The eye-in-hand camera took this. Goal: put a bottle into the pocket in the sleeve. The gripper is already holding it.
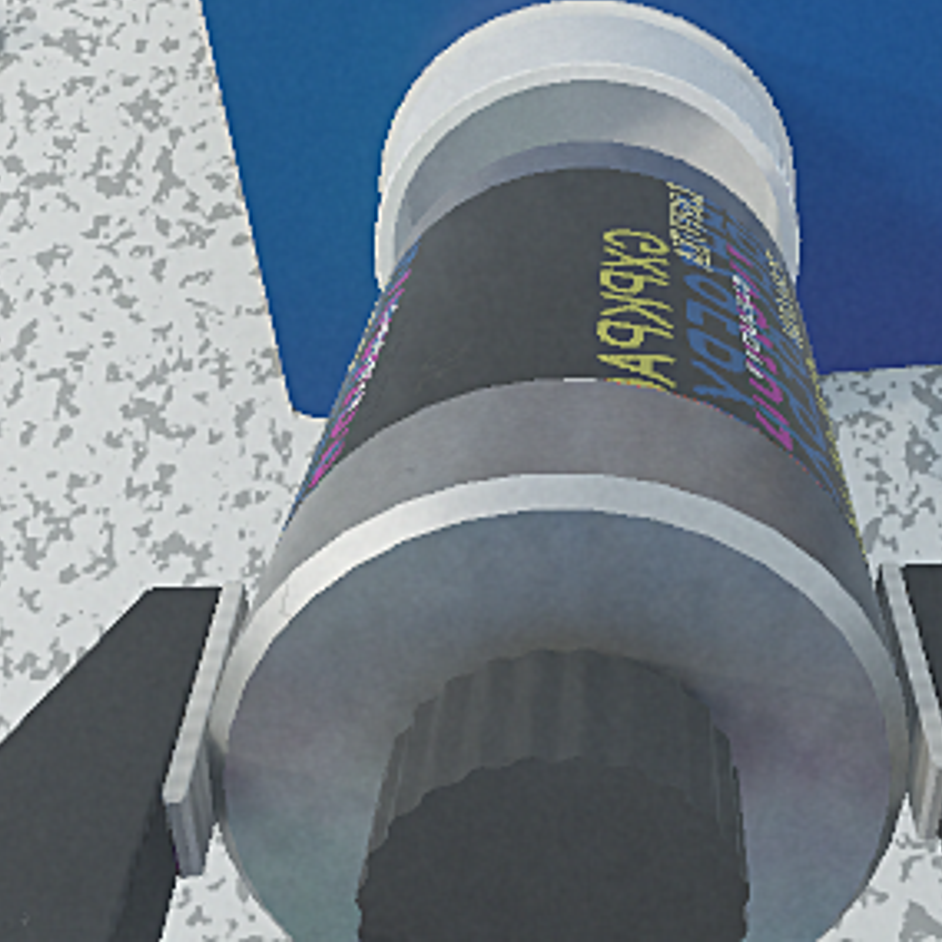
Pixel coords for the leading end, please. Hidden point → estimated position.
(592, 332)
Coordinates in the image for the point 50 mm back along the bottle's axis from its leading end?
(579, 530)
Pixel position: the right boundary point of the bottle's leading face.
(783, 332)
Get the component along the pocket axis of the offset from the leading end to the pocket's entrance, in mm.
21 mm
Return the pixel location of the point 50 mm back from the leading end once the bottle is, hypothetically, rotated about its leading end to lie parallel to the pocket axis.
(593, 574)
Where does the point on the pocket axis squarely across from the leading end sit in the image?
(590, 330)
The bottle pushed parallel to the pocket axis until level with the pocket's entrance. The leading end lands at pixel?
(592, 261)
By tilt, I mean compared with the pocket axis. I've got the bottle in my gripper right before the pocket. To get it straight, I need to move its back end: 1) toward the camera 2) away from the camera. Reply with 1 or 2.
2
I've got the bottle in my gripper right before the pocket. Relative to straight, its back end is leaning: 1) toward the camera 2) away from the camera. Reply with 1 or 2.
1
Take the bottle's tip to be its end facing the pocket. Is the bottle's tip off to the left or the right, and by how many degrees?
The right, 2°
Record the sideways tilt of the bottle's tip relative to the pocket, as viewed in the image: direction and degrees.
Right, 2°
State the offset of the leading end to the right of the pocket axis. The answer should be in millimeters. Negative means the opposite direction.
0
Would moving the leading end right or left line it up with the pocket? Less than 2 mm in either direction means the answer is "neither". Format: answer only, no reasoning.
neither
